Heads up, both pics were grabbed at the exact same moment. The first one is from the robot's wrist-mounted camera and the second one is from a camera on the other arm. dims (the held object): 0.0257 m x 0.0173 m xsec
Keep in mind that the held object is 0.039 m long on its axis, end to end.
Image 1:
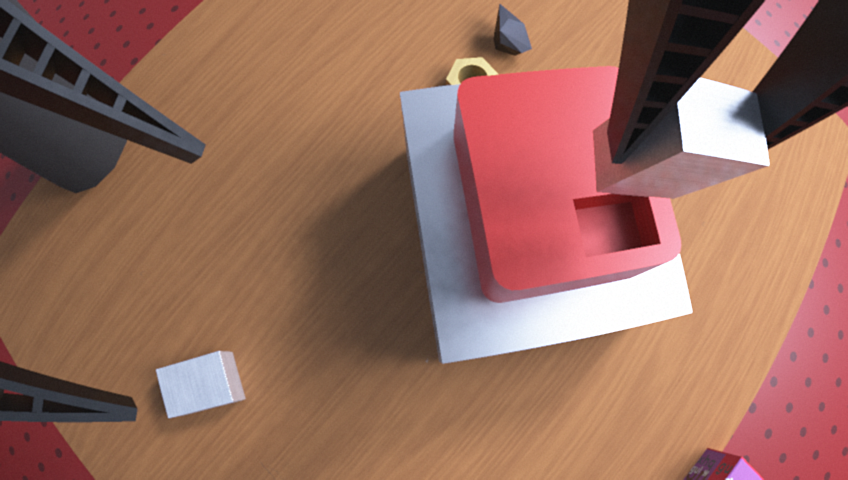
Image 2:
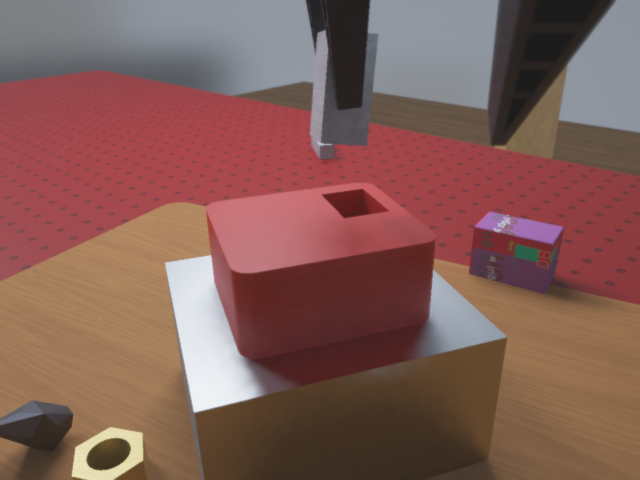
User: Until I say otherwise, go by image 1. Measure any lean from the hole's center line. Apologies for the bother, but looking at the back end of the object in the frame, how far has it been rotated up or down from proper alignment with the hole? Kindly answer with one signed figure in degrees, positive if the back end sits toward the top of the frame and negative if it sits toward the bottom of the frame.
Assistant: -7°
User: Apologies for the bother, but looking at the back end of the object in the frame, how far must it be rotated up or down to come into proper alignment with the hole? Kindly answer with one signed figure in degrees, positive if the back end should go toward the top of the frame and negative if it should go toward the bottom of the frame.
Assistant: +7°
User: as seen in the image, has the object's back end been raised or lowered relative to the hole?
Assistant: it's been lowered.
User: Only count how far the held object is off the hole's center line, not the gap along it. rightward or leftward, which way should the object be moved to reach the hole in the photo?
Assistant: rightward
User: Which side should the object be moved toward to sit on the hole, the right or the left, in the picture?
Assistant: right
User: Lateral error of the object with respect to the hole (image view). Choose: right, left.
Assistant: Left
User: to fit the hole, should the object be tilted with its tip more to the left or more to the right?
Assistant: right
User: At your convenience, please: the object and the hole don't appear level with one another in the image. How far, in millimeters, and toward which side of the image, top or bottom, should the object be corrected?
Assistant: Toward the bottom, 8.2 mm
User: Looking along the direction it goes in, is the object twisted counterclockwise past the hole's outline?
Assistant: No.
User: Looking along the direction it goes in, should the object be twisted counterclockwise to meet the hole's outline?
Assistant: Yes.
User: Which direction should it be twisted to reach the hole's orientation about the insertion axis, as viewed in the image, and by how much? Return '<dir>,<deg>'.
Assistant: counterclockwise,9
